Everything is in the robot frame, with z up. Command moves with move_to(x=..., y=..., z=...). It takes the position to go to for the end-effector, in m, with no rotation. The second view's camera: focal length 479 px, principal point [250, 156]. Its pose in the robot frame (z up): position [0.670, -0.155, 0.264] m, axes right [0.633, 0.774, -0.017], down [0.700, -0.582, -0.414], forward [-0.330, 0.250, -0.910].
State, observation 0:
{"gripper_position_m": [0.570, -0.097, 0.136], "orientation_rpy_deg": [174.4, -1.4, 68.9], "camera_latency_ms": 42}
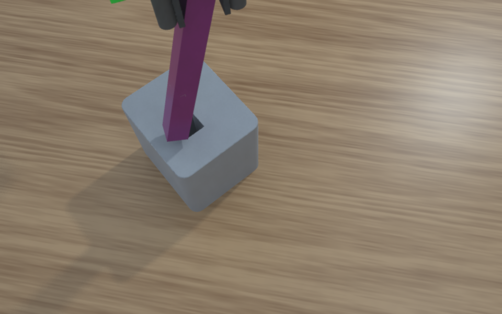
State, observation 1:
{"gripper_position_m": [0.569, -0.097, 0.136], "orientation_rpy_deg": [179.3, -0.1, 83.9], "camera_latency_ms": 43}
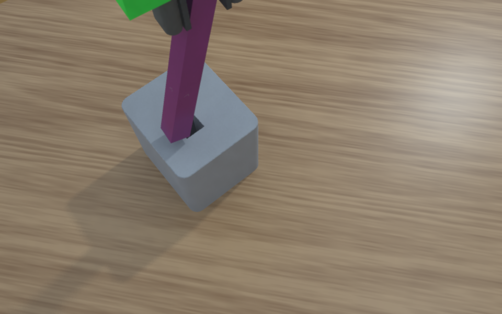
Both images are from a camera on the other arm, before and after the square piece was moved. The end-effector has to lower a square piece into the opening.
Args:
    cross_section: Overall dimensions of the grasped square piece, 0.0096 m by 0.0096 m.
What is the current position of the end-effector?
[0.569, -0.097, 0.136]
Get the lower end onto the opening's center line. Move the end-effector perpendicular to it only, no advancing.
move_to(x=0.568, y=-0.089, z=0.136)
